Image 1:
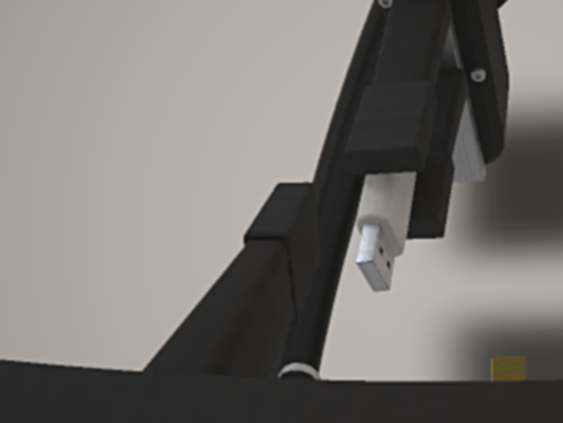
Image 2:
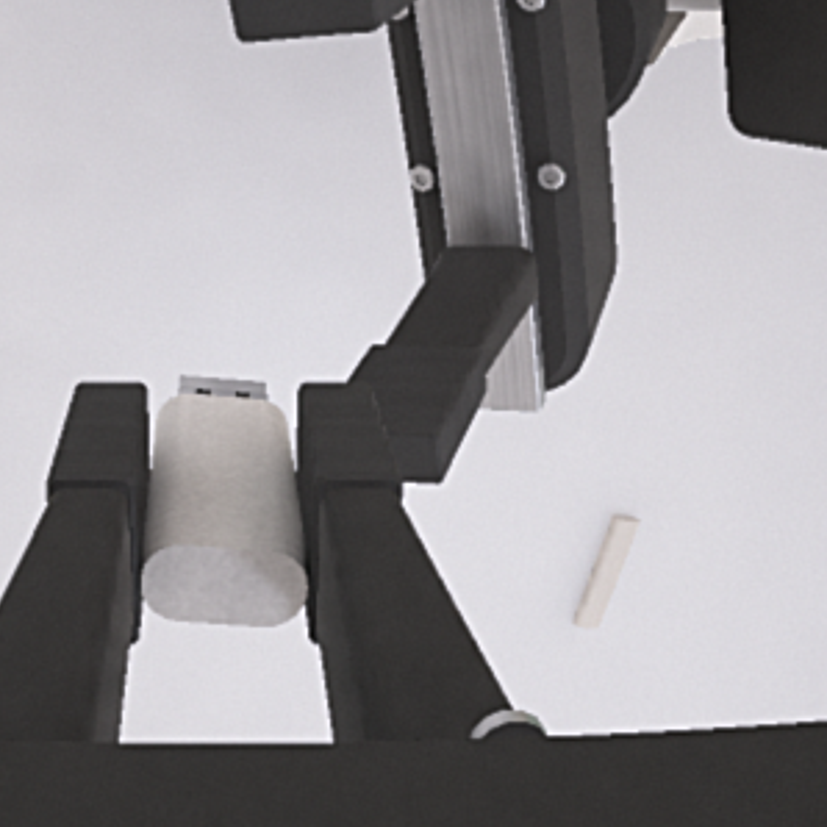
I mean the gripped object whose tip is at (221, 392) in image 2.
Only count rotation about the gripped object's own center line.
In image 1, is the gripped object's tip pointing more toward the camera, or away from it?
toward

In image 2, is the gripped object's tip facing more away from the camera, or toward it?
away
